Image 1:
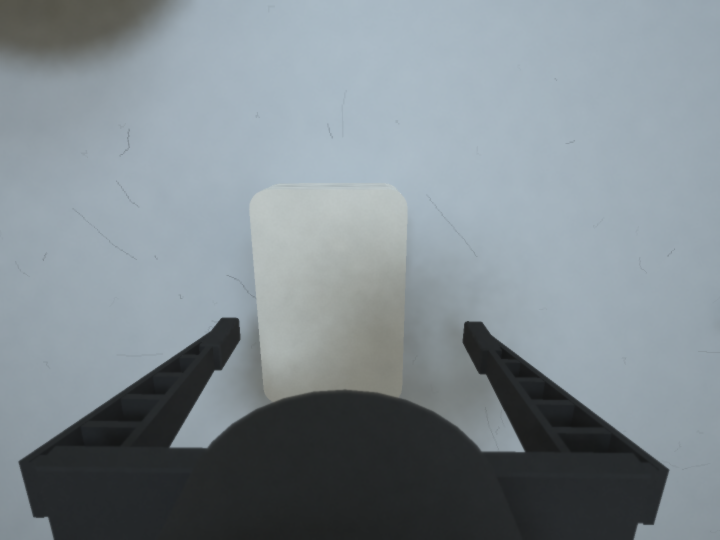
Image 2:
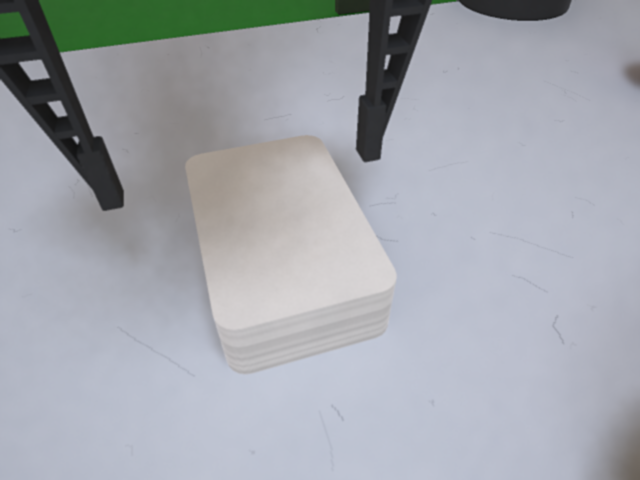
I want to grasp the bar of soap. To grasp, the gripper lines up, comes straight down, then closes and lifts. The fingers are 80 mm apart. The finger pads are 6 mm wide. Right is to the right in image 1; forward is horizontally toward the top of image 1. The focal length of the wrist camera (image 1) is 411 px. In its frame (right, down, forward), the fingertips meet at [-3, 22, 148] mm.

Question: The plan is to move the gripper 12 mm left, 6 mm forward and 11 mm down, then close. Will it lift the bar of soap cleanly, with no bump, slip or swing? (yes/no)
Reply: no

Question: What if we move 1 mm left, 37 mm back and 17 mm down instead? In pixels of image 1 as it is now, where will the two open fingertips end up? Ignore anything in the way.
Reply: [256, 392] and [444, 394]

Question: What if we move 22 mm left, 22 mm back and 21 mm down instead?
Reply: [205, 356] and [395, 359]

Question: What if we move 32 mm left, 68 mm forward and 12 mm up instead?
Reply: [97, 128] and [379, 133]
